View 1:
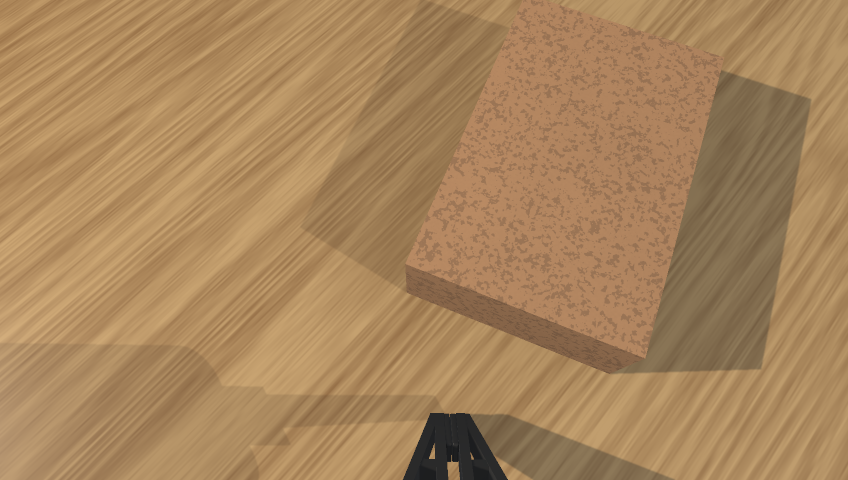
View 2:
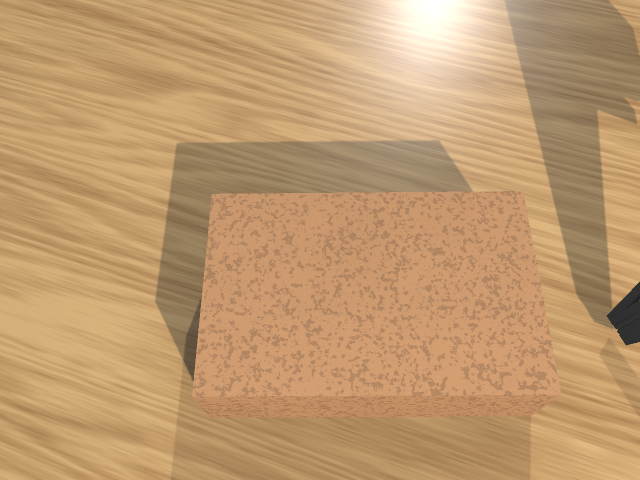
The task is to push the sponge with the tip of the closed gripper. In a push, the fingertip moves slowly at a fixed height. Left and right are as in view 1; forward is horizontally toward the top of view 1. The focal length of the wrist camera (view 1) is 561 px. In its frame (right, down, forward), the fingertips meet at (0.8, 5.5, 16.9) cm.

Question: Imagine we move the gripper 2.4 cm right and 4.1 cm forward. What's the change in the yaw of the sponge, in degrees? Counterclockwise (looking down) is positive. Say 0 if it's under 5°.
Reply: 0

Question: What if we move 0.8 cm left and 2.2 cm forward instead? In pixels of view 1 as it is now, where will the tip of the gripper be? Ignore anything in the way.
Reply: (423, 348)
